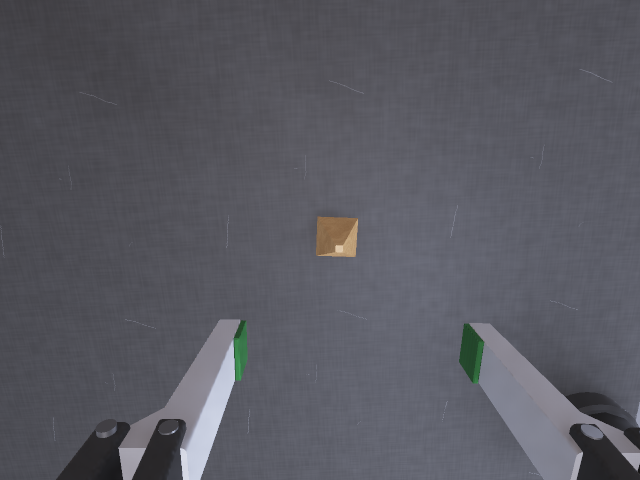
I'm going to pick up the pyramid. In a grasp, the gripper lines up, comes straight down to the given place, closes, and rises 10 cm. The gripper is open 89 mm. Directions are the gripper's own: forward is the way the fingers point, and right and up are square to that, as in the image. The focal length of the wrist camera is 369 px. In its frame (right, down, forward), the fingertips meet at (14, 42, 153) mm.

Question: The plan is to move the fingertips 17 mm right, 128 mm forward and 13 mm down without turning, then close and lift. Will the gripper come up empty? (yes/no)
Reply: yes

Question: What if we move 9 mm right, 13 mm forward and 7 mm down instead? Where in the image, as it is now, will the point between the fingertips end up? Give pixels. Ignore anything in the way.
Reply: (369, 341)
